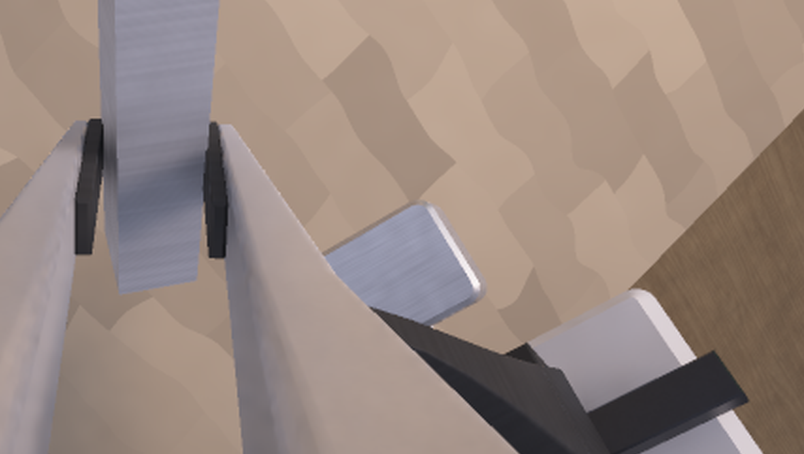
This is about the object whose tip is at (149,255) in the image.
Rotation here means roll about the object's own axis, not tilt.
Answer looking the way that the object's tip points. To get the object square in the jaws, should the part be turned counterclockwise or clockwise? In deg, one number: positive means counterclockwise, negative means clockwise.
-13.4
